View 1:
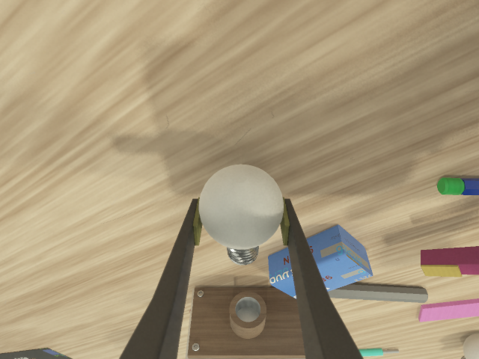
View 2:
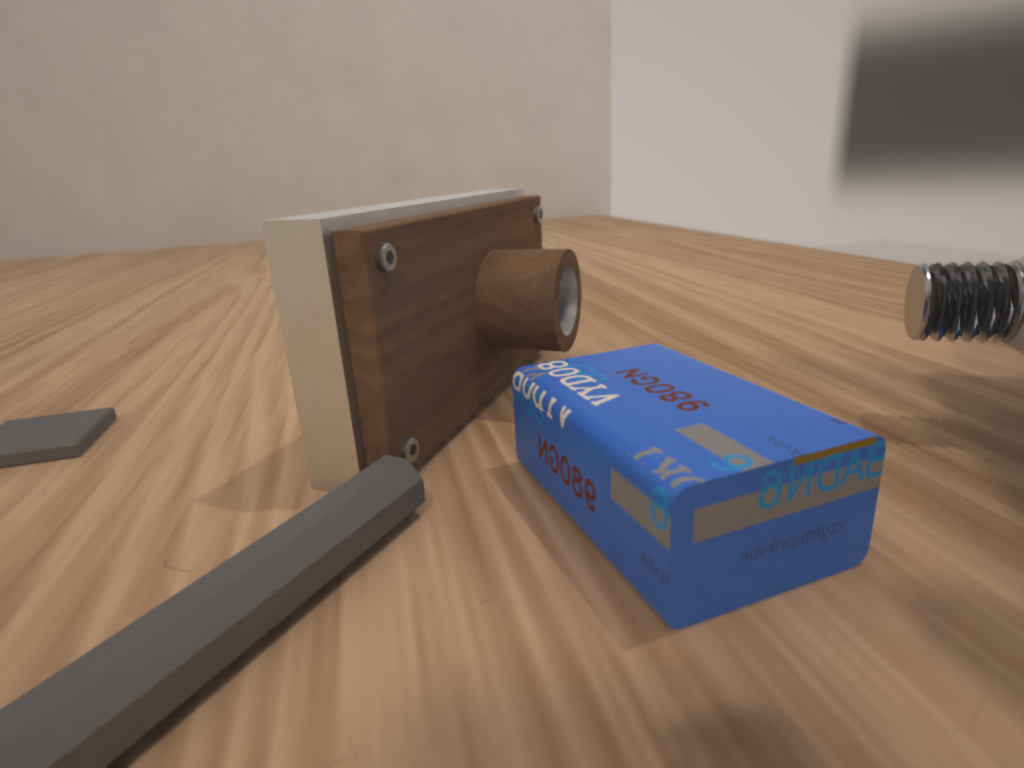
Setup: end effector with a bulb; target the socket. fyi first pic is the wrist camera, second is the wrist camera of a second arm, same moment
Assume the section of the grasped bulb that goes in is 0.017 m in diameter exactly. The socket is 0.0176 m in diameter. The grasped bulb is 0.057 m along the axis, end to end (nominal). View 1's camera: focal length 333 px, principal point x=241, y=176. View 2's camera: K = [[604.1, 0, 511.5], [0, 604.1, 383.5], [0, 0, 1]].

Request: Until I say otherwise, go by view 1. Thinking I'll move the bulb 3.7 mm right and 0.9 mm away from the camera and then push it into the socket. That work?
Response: Yes. It's already straight, so go ahead.
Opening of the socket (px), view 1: x=247, y=309
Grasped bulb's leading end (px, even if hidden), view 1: x=242, y=251
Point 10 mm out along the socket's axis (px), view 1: x=248, y=303
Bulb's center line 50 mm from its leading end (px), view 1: x=240, y=190
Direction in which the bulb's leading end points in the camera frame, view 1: [0.02, 0.69, 0.73]
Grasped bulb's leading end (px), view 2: x=914, y=302
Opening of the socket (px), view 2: x=568, y=301
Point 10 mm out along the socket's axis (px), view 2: x=607, y=302
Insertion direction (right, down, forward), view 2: [-0.93, -0.07, 0.35]
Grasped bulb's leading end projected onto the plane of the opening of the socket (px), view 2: x=572, y=295
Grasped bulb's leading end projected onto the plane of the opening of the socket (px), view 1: x=242, y=310
